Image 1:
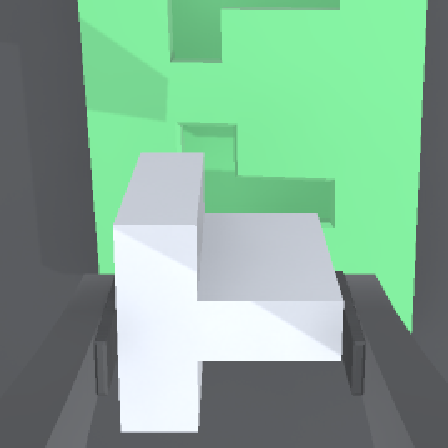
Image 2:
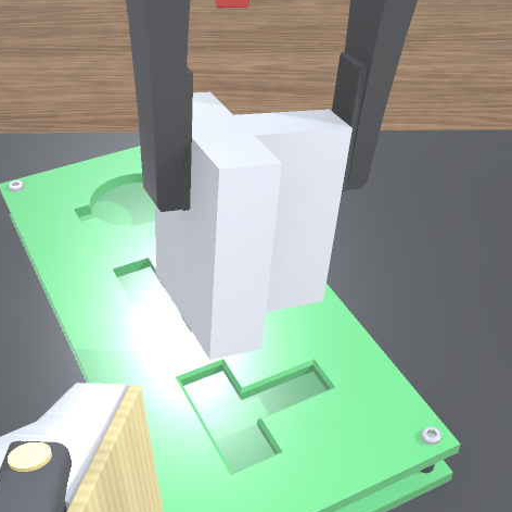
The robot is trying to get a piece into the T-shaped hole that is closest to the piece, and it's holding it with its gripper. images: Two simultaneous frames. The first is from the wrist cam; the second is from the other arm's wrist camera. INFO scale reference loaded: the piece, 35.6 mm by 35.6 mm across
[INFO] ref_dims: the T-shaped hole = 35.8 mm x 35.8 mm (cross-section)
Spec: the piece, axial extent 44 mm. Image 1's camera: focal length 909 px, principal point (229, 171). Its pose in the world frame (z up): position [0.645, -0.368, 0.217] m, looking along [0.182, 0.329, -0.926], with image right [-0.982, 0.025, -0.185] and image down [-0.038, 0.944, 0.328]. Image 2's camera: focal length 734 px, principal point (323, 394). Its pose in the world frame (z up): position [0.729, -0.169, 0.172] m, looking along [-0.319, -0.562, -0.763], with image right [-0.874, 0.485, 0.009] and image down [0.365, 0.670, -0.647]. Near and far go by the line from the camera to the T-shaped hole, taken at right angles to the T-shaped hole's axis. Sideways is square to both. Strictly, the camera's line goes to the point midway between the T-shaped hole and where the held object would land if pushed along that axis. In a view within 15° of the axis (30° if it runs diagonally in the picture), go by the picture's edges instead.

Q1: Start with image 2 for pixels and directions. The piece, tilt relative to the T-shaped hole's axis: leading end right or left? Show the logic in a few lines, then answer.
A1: Leading end at (250, 301)
30 mm back along its center line: (260, 188)
If it were straight, that would be at (240, 197)
The difference has a component of 20.6 px right
At about 4.63 px/mm, that's 20.6 / 4.63 = 4.4 mm
Its rear end leans asin(4.4 / 30) = 8° that way, so its leading end points left
Answer: Left
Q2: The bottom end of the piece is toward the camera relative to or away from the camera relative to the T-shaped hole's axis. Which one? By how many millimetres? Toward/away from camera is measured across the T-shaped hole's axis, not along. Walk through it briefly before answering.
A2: Image 2: leading end at (250, 301), T-shaped hole at (264, 397)
Image 1: leading end at (229, 236), T-shaped hole at (255, 200)
Let g be the gap along the axis, d the offset away from image 2's camera, and s the offset to the right in image 2
s ≈ -1.7 mm
In image 2 it looks 23.6 mm out along the axis: 0.65 g + 0.76 d = 23.6
In image 1 it looks 8.9 mm out along the axis: 0.39 g - 0.92 d - 0.01 s = 8.9
Solving: g = 31.8 mm, d = 3.8 mm
Answer: Away, 3.8 mm
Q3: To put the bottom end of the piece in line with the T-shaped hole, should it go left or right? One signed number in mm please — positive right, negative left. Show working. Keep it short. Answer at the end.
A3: Leading end at (250, 301), T-shaped hole at (264, 397)
Gap along the axis ≈ 32.0 mm
Pushed straight in, it lands at (257, 387)
Its miss has a component of 6.1 px left
Scale that way ≈ 3.62 px/mm
Offset = 6.1 / 3.62 = 1.7 mm
Answer: +1.7
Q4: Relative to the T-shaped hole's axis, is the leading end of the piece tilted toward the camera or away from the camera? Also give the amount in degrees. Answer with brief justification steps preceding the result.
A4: If it were straight, the piece would be seen about 48° from end-on
It's seen about 56° from end-on
Its rear end leans 56 - 48 = 8° away from the camera, so its leading end points toward the camera
Answer: Toward, 8°
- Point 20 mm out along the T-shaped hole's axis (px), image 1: (240, 233)
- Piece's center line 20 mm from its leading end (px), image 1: (229, 273)
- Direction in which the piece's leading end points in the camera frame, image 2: [-0.14, 0.74, 0.65]
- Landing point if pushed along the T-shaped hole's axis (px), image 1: (254, 183)
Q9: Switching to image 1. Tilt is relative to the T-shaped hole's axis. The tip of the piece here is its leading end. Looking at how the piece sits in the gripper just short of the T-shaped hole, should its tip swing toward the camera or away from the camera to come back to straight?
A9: Its tip should swing 8° toward the camera.
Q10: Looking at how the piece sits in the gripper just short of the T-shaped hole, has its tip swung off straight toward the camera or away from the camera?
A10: Its tip has swung 8° away from the camera.
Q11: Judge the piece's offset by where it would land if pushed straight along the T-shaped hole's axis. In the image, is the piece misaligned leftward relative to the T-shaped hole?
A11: Yes
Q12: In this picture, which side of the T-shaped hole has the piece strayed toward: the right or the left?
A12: It has strayed toward the left.
